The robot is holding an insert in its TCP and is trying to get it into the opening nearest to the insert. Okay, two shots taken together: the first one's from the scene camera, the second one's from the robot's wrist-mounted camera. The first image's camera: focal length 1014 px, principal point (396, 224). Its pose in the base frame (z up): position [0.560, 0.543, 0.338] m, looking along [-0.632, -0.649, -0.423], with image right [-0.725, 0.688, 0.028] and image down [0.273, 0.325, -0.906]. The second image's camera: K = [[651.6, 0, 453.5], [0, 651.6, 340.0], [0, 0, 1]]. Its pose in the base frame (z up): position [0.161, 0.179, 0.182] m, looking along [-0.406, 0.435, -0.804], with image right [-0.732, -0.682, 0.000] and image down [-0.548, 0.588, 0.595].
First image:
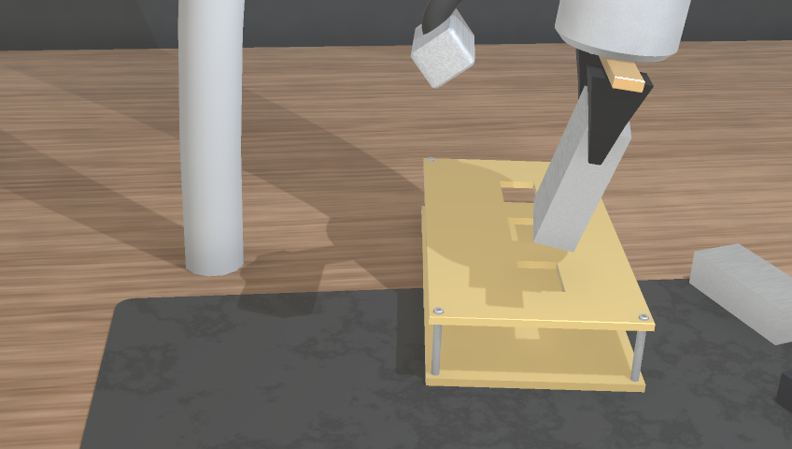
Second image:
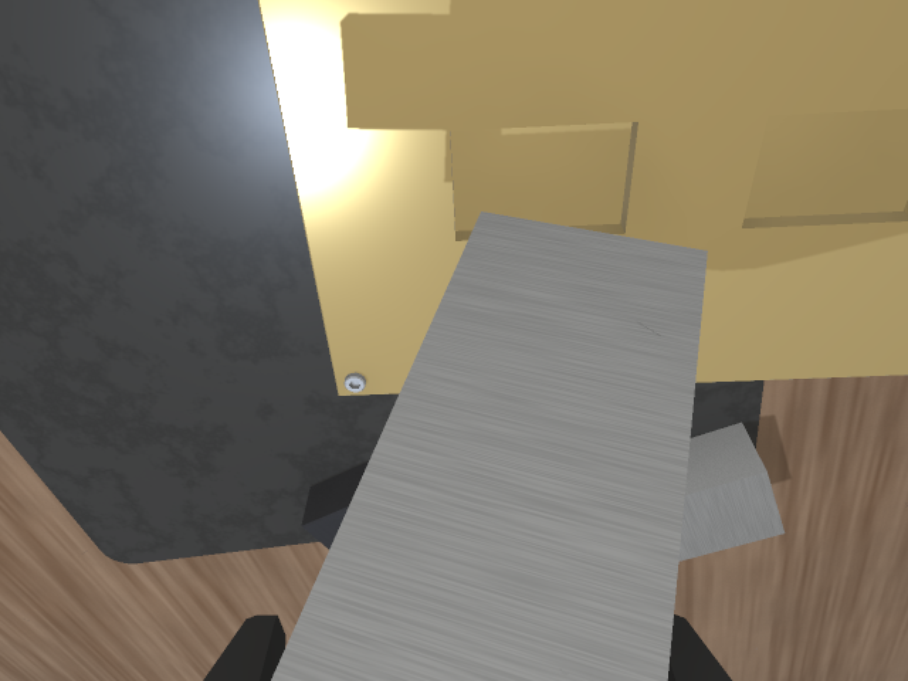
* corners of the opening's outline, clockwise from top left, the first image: (516, 260), (556, 261), (565, 291), (522, 290)
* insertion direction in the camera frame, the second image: [0.00, -0.59, 0.80]
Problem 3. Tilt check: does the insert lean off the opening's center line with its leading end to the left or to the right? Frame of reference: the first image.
left
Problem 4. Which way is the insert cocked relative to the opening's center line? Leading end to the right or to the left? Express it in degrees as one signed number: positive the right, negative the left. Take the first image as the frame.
-15
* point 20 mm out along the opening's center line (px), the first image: (543, 246)
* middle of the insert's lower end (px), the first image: (553, 225)
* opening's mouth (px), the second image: (541, 184)
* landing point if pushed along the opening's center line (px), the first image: (548, 273)
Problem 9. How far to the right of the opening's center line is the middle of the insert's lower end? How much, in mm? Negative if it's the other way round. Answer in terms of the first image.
4.8
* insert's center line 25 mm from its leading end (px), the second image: (553, 388)
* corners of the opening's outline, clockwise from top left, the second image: (449, 131), (638, 121), (625, 233), (455, 241)
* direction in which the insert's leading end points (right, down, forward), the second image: [0.30, -0.73, 0.61]
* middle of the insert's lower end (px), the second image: (581, 283)
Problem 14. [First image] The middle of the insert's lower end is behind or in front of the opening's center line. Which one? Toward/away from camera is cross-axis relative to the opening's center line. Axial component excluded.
behind
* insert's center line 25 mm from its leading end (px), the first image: (567, 195)
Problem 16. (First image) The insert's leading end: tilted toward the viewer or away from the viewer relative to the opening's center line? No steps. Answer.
away
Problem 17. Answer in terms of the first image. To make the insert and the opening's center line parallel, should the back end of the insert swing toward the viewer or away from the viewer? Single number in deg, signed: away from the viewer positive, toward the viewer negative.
16
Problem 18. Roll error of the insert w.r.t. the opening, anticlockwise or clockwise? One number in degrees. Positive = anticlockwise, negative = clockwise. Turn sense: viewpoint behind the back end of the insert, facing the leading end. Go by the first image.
-3
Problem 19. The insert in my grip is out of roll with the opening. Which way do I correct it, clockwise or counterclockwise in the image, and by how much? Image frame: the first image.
Counterclockwise, by 3°.
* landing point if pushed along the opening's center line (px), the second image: (558, 207)
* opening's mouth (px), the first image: (540, 275)
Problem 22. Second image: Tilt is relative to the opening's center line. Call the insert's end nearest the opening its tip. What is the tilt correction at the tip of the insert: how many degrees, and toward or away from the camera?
7° away from the camera
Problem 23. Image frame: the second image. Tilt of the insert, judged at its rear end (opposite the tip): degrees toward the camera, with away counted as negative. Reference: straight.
-7°
